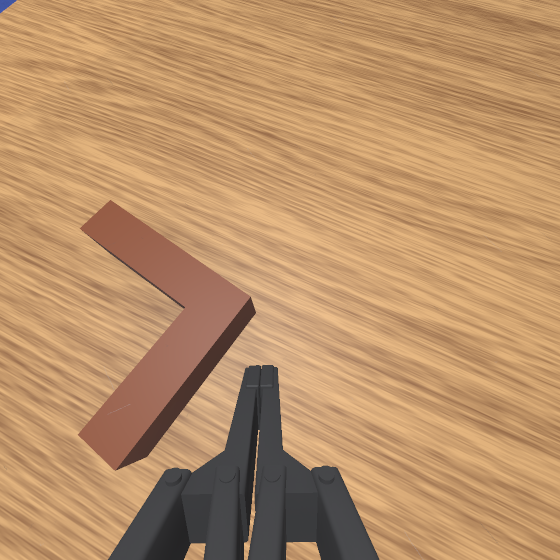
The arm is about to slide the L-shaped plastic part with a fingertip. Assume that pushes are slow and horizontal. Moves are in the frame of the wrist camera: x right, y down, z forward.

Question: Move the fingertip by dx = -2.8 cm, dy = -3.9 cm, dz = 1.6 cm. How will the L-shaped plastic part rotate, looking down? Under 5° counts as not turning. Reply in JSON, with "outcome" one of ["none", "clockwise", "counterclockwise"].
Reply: {"outcome": "counterclockwise"}

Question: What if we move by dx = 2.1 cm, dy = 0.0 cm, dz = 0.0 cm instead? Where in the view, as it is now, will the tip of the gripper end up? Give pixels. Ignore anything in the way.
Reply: [308, 386]

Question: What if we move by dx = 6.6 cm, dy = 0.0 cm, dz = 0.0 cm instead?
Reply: [406, 386]

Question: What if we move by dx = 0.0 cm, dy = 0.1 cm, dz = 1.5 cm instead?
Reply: [264, 378]
